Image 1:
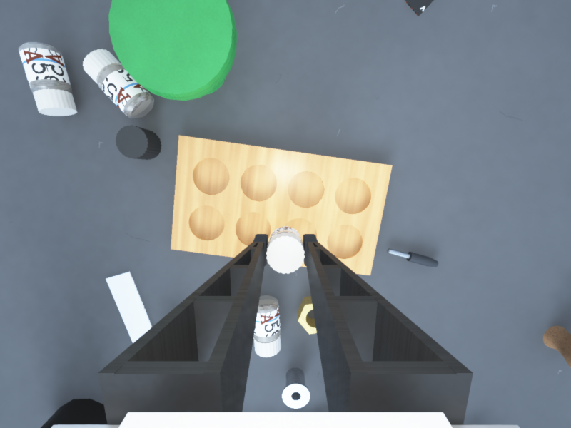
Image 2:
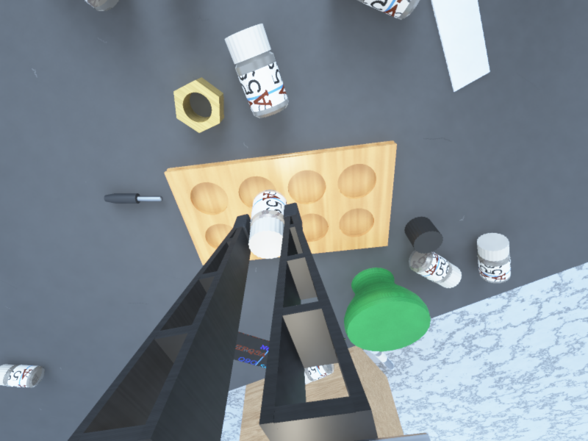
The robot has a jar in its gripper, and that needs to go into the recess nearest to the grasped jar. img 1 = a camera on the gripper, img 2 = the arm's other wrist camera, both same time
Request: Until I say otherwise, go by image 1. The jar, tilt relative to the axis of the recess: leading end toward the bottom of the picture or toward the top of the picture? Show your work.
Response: Leading end at [285, 241]
30 mm back along its center line: [285, 250]
If it were straight, that would be at [285, 254]
The difference has a component of 3.8 px toward the top of the picture
At about 1.59 px/mm, that's 3.8 / 1.59 = 2.4 mm
Its back end leans asin(2.4 / 30) = 5° that way, so its leading end points toward the bottom of the picture
Final answer: Down
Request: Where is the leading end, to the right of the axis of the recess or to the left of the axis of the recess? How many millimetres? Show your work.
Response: Leading end at [285, 241], recess at [299, 235]
Gap along the axis ≈ 17.6 mm
Pushed straight in, it lands at [285, 235]
Its miss has a component of 13.7 px to the left
Scale that way ≈ 1.27 px/mm
Offset = 13.7 / 1.27 = 10.8 mm
Final answer: Left, 10.8 mm
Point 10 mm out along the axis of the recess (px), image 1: [299, 238]
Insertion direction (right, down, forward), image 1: [0.00, -0.16, 0.99]
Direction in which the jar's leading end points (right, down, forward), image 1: [0.00, -0.08, 1.00]
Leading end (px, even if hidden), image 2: [270, 202]
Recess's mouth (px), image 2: [257, 193]
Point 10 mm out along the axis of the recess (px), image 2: [256, 200]
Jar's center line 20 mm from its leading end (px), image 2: [269, 220]
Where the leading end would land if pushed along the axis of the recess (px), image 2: [271, 190]
